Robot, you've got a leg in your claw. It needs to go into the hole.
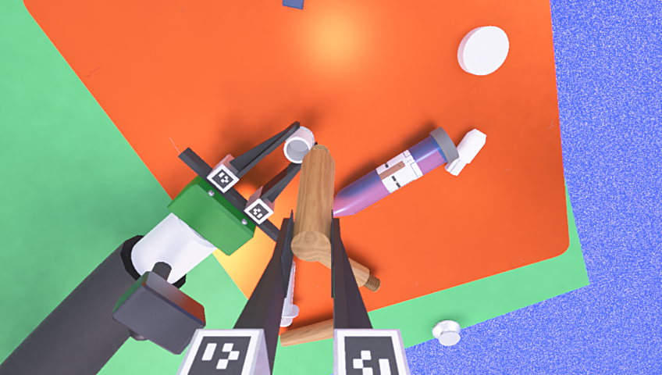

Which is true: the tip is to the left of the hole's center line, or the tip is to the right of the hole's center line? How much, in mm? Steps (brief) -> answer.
Tip at (319, 154), hole at (297, 150)
Gap along the axis ≈ 3.0 mm
Pushed straight in, it lands at (319, 152)
Its miss has a component of 22.0 px to the right
Scale that way ≈ 1.37 px/mm
Offset = 22.0 / 1.37 = 16.1 mm
Final answer: right, 16.1 mm
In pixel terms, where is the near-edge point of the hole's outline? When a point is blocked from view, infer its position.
(299, 139)
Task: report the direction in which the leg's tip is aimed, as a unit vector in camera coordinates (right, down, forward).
[-0.01, -0.47, 0.88]
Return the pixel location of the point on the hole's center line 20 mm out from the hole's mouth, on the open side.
(295, 161)
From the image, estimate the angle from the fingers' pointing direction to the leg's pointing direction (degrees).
0°
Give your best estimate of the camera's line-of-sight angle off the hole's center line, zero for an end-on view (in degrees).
21°
